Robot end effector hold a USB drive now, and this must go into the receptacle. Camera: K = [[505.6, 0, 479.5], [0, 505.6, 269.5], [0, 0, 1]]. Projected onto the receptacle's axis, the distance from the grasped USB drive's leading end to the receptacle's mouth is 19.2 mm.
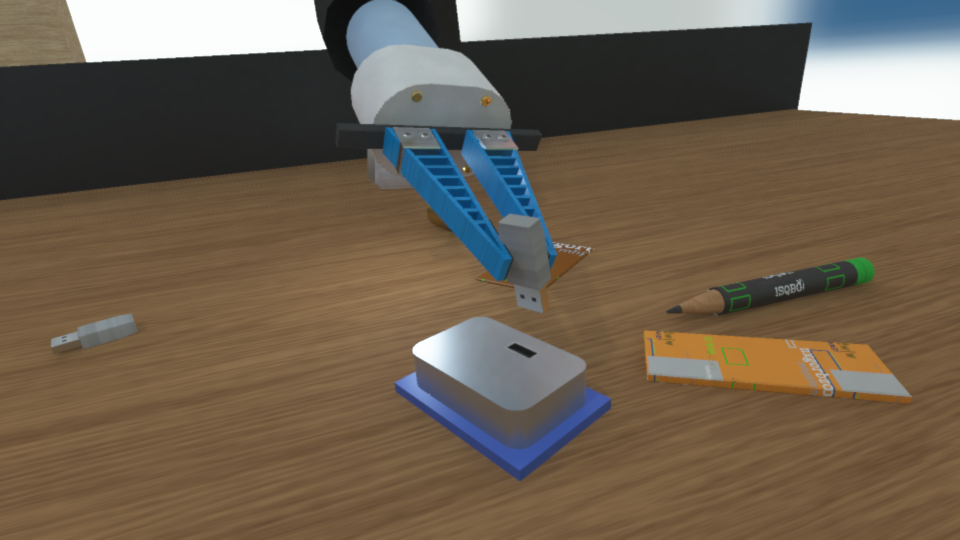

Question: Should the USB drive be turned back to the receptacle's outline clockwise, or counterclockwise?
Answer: clockwise
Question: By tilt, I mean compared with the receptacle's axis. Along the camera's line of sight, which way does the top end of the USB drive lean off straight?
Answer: Toward the camera
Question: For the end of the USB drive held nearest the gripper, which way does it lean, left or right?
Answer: left
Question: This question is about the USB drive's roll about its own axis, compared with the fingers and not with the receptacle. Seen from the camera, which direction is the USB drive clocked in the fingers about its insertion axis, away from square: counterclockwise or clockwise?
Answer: counterclockwise
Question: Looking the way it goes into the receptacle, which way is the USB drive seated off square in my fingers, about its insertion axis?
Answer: Counterclockwise
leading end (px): (533, 307)
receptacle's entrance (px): (522, 350)
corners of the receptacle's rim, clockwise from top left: (506, 347), (515, 342), (537, 353), (529, 358)
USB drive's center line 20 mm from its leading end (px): (525, 262)
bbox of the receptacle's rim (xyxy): [506, 342, 537, 358]
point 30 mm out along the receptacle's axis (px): (519, 282)
